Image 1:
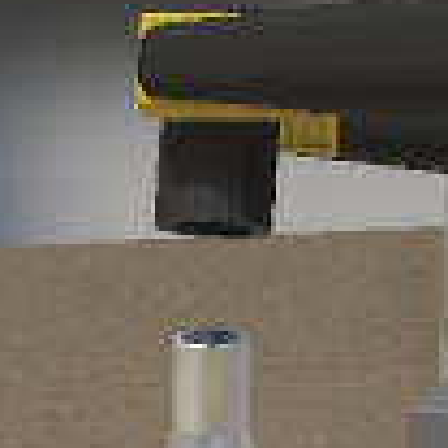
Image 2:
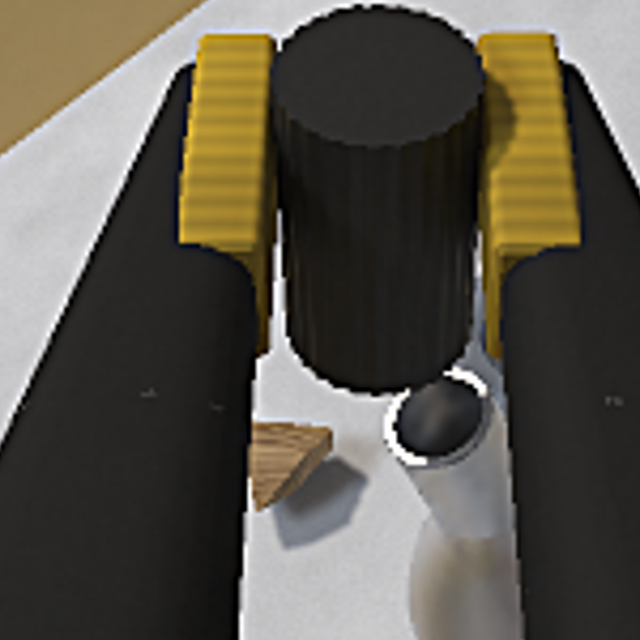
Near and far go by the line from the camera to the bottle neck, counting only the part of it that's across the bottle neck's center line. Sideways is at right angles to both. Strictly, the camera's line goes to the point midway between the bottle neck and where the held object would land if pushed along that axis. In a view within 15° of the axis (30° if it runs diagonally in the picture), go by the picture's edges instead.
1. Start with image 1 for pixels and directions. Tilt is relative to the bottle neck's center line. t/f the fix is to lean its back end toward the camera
true
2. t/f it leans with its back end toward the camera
false
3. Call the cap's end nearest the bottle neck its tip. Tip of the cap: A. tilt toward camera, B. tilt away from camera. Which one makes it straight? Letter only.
B
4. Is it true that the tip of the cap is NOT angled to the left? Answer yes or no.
no
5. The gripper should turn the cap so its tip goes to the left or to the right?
So the tip goes to the right.
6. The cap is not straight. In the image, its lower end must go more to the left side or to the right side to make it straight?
right
